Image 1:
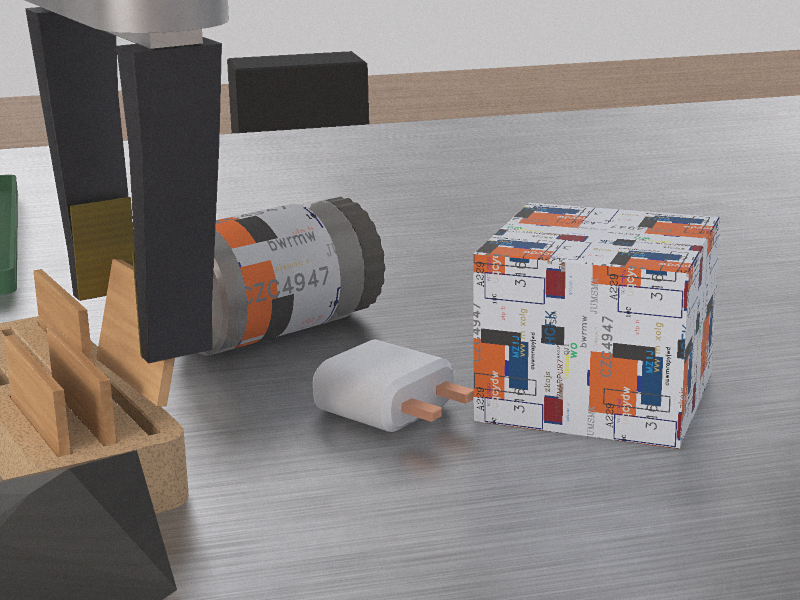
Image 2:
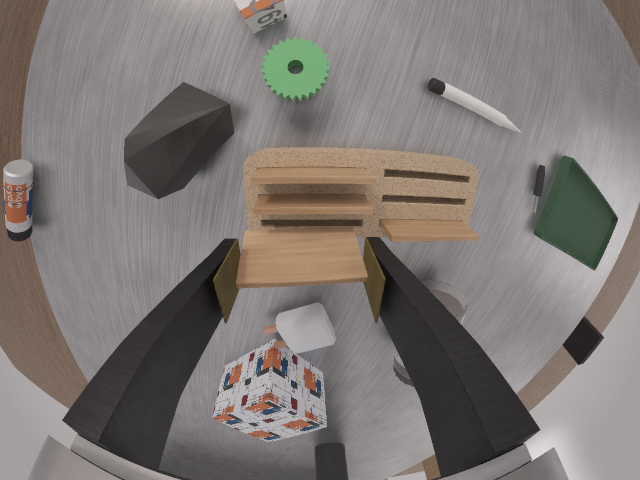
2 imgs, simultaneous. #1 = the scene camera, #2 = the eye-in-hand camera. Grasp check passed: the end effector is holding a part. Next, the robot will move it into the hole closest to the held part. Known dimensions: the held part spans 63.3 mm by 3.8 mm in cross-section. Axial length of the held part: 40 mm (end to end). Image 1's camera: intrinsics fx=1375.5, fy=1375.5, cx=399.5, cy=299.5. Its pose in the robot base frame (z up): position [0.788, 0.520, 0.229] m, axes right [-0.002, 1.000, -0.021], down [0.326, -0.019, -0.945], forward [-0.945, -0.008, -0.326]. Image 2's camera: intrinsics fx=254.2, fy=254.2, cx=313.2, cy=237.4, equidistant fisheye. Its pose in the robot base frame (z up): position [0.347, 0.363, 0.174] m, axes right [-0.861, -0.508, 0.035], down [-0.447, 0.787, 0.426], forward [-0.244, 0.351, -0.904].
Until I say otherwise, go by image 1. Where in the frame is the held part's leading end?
[129, 381]
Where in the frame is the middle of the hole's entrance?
[125, 403]
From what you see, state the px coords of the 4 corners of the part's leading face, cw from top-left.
[96, 359], [105, 359], [166, 406], [156, 406]
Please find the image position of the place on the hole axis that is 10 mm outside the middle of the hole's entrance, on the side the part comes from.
[123, 378]
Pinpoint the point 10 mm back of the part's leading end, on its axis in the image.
[134, 355]
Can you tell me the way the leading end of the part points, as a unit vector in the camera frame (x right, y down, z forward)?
[-0.19, 0.97, 0.14]
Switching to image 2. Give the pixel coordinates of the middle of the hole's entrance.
[312, 223]
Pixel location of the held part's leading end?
[298, 230]
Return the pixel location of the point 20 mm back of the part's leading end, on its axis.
[300, 254]
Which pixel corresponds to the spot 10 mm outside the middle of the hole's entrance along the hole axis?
[312, 229]
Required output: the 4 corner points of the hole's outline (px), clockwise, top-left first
[260, 220], [362, 219], [362, 226], [261, 227]
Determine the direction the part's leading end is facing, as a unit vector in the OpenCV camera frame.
[-0.08, -0.65, 0.75]
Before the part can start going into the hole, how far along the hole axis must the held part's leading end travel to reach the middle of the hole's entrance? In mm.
11.5 mm
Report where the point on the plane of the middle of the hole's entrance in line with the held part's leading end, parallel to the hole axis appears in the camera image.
[299, 223]
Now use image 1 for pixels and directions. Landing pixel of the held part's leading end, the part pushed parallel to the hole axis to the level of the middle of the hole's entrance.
[132, 410]
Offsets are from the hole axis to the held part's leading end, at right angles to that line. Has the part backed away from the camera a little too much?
No
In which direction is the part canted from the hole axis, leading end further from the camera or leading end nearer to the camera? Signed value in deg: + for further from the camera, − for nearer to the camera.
-8
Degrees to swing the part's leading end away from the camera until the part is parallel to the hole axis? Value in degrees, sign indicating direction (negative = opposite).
8
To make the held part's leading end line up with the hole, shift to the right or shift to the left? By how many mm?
Left, 2.3 mm
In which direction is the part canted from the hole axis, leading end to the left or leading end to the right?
Left
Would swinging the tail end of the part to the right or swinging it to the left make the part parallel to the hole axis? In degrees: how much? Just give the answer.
Left, 14°
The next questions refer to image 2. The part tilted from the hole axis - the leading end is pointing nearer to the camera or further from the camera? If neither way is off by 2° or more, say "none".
Nearer
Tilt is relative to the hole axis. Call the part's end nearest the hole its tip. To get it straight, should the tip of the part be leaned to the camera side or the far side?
Lean it 16° to the far side.
